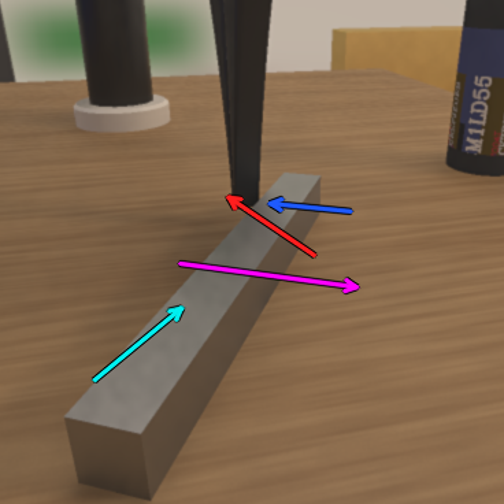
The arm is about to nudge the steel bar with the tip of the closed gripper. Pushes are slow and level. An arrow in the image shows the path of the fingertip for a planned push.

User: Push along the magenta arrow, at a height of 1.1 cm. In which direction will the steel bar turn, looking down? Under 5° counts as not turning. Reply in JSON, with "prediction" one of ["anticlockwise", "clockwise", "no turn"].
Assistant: {"prediction": "clockwise"}
